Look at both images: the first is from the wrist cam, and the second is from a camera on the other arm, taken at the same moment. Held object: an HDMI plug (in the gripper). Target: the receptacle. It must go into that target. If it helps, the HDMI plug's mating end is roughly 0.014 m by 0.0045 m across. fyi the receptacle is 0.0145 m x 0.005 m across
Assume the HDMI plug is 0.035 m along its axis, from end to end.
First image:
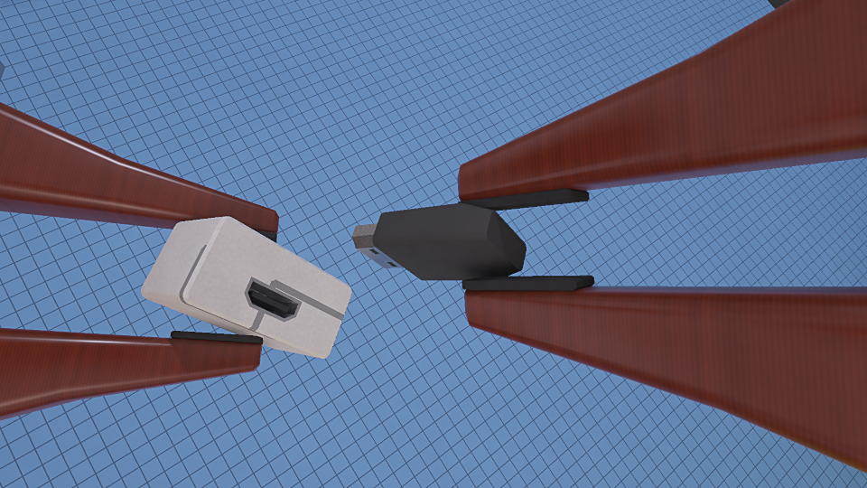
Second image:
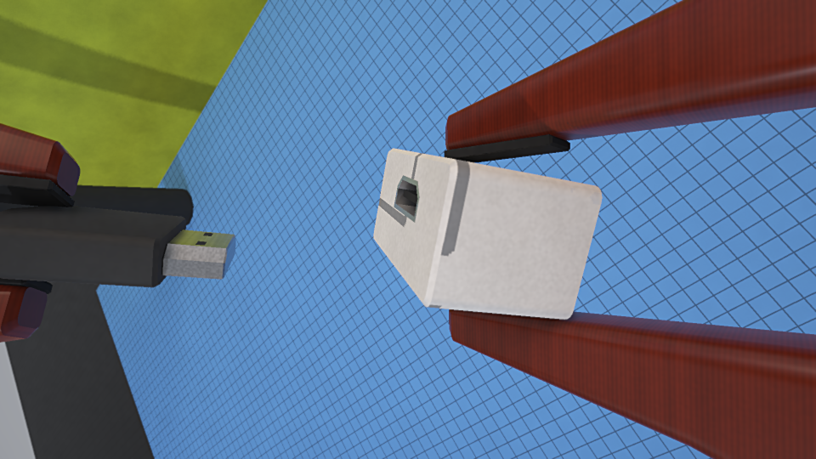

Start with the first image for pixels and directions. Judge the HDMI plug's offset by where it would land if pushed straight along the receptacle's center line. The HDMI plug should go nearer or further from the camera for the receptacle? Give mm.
Nearer, 6.4 mm.
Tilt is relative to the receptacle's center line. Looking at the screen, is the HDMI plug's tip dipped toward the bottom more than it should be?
Yes
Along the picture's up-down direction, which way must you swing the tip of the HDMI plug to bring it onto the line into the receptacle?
Upward
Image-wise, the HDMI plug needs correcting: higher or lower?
Lower
